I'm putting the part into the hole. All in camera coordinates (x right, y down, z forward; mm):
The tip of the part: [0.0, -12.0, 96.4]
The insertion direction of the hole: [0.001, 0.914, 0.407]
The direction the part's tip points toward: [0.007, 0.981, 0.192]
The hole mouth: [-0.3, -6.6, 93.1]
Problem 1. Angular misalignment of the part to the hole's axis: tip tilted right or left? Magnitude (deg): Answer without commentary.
0 degrees

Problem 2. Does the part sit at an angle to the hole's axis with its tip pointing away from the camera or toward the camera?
Toward

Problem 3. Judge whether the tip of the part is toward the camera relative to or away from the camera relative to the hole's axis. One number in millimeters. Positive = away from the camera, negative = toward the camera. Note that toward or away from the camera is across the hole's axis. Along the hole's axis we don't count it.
5.2
